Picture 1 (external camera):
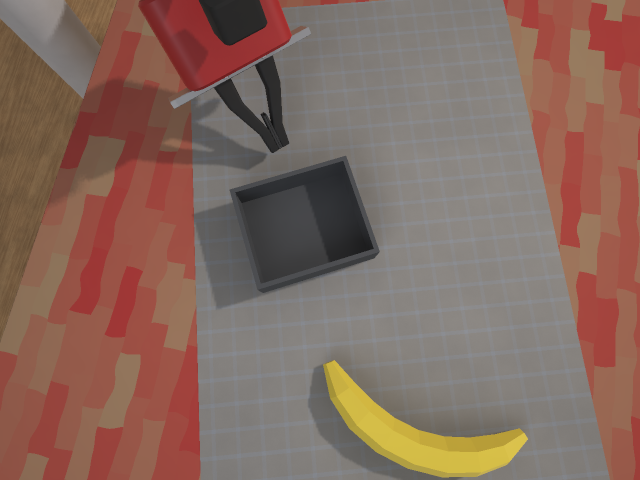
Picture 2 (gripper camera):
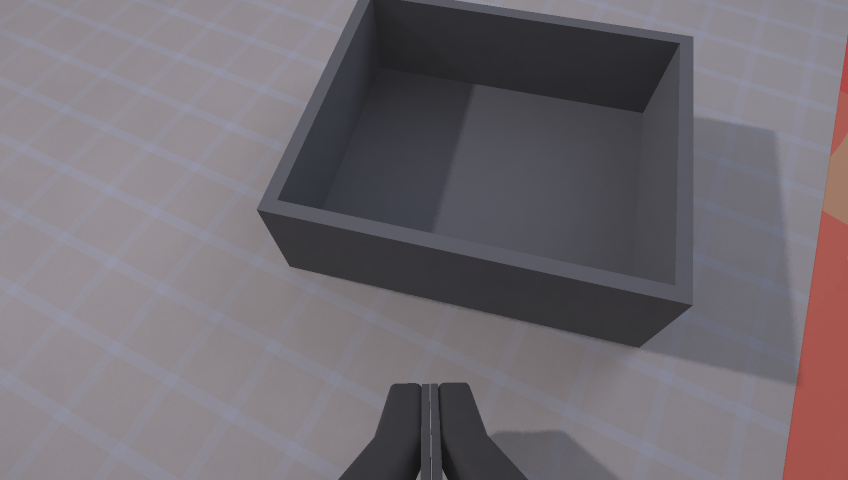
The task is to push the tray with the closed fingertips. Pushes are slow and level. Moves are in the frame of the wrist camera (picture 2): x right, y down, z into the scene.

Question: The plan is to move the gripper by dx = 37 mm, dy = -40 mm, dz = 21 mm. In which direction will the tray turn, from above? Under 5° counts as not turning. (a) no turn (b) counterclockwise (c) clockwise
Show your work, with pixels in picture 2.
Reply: The push goes from (430, 401) to (560, 233).
In picture 2, it goes mostly up.
The center of mass is at (488, 162). Projected to the push's height, it's at (491, 146).
The push's line passes right of the center of mass.
Pushing up, right of the center of mass, turns it counterclockwise.
Answer: b
